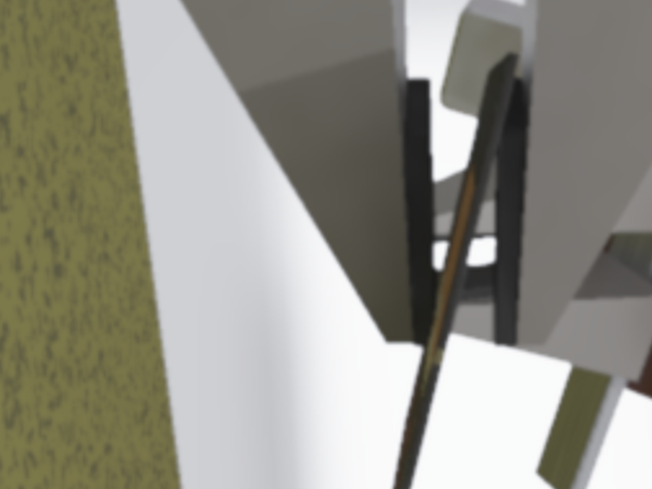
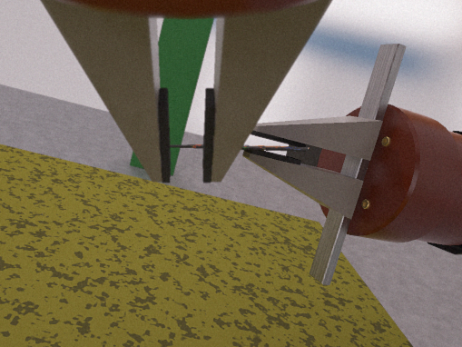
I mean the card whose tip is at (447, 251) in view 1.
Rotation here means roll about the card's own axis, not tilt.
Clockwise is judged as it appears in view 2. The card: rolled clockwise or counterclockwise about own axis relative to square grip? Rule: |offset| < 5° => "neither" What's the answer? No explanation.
counterclockwise

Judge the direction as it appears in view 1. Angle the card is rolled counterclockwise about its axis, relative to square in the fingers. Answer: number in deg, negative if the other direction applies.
-14

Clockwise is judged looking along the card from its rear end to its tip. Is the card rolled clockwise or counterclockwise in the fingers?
clockwise

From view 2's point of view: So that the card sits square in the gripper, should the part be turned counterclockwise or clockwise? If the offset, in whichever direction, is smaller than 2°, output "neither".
clockwise
